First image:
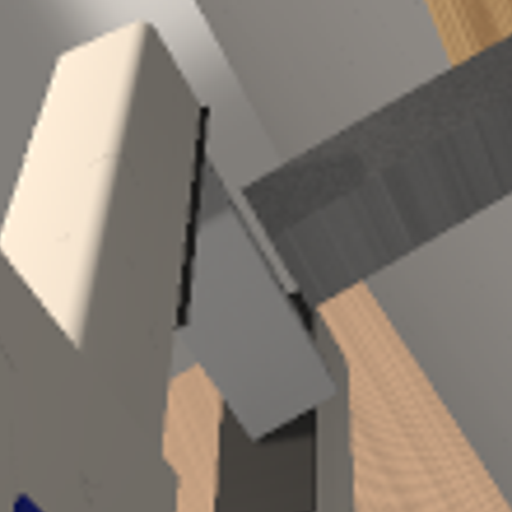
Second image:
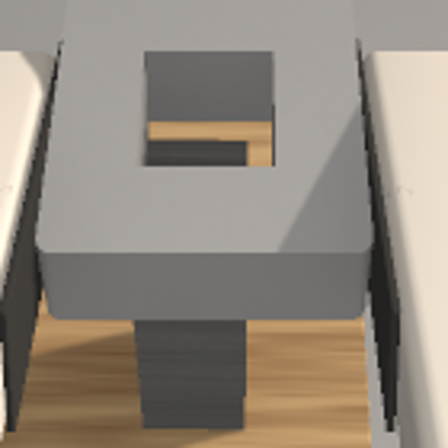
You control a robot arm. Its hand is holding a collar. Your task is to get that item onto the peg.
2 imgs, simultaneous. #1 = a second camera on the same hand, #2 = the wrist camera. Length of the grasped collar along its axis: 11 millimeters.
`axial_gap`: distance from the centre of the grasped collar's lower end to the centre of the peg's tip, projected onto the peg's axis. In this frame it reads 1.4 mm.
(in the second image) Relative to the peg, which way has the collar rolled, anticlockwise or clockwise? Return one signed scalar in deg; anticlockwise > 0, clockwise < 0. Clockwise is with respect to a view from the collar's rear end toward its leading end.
1

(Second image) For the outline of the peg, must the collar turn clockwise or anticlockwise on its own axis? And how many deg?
Clockwise, 1 degree

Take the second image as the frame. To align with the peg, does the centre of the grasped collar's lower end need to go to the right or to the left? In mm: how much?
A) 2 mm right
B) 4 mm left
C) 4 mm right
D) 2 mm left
D

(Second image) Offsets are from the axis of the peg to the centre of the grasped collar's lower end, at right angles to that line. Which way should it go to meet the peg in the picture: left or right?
Left

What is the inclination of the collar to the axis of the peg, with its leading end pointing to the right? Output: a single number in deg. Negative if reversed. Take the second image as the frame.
0
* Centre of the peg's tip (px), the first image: [275, 249]
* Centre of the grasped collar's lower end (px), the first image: [255, 240]
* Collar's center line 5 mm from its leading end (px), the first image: [215, 264]
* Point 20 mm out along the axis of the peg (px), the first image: [115, 342]
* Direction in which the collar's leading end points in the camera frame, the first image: [0.86, -0.50, -0.08]
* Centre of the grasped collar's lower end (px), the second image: [209, 176]
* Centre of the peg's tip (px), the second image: [189, 191]
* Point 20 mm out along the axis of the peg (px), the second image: [184, 55]
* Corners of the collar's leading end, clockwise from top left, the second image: [77, 55], [345, 55], [366, 321], [45, 321]
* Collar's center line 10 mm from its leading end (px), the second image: [207, 110]
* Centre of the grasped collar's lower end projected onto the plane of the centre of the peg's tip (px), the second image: [209, 184]
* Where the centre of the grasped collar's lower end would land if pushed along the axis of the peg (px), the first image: [266, 234]

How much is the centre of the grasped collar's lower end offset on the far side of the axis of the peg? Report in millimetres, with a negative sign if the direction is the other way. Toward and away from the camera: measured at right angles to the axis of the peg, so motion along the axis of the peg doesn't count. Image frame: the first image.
0

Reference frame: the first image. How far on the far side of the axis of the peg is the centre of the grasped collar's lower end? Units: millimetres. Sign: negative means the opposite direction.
0
